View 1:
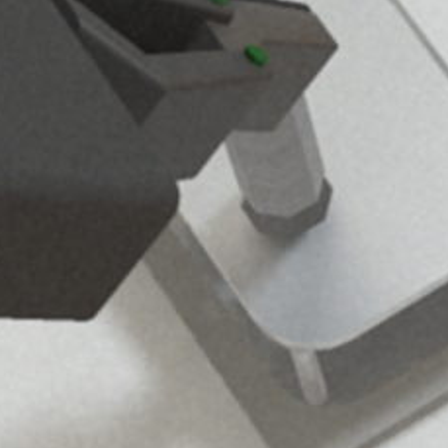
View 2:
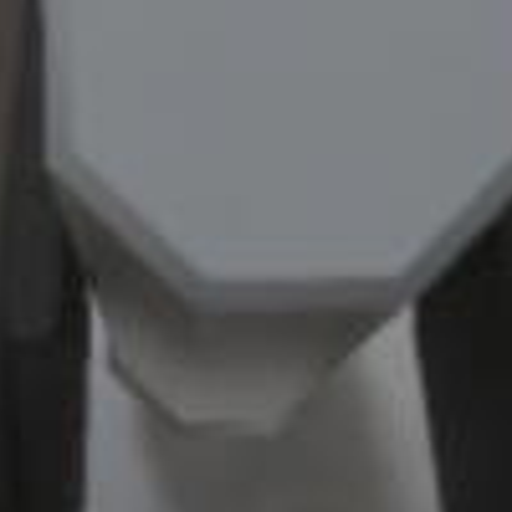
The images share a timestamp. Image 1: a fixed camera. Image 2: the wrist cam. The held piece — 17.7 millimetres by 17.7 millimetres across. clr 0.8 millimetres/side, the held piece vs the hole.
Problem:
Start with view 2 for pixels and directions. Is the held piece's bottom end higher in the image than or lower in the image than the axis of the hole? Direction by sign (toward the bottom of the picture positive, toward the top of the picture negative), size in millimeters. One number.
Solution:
-0.1
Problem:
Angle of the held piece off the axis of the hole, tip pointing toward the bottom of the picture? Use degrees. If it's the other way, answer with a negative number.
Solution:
0
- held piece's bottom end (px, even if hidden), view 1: [282, 182]
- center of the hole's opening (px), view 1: [286, 197]
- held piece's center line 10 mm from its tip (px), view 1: [276, 158]
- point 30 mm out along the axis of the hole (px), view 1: [266, 127]
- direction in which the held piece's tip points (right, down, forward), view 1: [0.03, 0.38, 0.92]
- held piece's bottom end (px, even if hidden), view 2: [226, 309]
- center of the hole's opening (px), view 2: [224, 317]
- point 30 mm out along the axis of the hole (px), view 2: [234, 282]
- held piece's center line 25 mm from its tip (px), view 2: [235, 278]
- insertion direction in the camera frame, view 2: [0.06, 0.15, 0.99]
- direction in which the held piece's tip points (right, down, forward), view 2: [0.06, 0.15, 0.99]
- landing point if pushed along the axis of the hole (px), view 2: [224, 316]
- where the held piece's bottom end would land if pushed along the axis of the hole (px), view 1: [287, 197]
